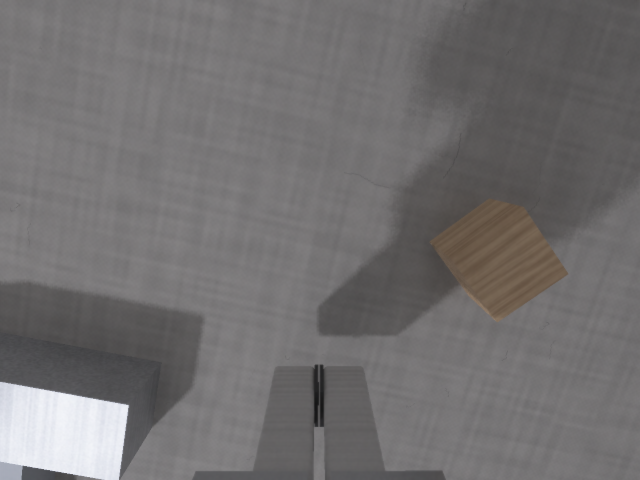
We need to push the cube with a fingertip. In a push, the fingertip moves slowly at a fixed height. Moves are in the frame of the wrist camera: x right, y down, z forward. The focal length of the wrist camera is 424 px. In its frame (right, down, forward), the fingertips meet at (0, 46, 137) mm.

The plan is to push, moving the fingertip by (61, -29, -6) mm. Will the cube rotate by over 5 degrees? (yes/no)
yes
